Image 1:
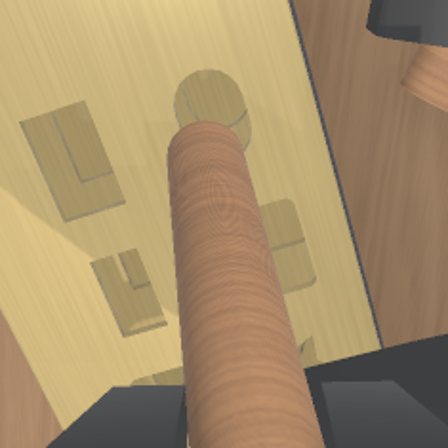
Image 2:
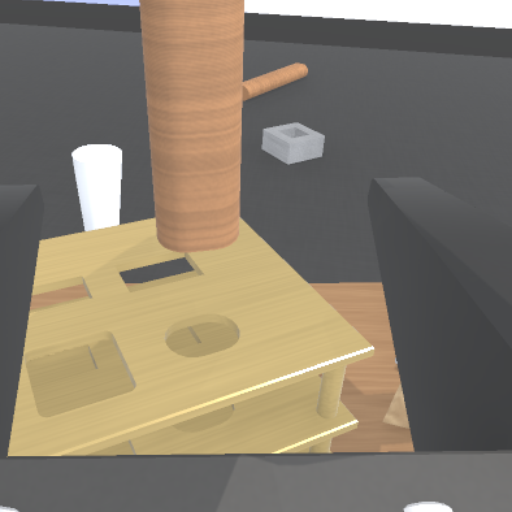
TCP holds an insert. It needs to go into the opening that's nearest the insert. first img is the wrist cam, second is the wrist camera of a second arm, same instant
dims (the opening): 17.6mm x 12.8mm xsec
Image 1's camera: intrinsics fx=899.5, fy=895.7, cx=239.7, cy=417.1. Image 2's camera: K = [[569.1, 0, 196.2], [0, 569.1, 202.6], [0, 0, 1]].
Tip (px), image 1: (206, 173)
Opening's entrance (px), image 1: (213, 118)
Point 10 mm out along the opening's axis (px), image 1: (212, 133)
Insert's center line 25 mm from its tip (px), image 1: (217, 240)
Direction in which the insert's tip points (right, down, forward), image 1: [-0.09, -0.59, 0.80]
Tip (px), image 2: (198, 233)
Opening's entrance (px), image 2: (202, 334)
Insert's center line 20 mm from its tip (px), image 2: (195, 146)
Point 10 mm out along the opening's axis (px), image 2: (203, 299)
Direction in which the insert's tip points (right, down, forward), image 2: [0.02, 0.84, 0.55]
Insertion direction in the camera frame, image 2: [-0.02, 0.88, 0.47]
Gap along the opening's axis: 27 mm
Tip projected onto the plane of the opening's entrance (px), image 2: (195, 332)
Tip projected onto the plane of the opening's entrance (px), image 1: (208, 127)
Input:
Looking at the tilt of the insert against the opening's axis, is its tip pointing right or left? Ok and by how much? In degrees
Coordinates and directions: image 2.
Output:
2° right
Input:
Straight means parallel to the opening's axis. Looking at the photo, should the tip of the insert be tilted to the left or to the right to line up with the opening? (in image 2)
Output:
To the left.
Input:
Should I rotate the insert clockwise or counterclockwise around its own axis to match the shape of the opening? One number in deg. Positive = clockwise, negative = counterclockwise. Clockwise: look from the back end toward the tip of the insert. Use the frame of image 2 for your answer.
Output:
-16
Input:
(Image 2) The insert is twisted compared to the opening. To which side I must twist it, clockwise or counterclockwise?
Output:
Counterclockwise
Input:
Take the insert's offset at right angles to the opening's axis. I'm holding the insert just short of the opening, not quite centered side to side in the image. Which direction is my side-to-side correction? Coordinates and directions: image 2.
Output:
Rightward.
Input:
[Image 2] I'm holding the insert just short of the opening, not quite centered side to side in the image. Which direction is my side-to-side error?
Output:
Leftward.
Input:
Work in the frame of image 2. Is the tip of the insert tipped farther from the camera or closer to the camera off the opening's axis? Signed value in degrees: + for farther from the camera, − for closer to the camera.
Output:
5
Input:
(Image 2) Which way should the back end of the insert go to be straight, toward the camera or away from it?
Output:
Away from the camera, by 5°.
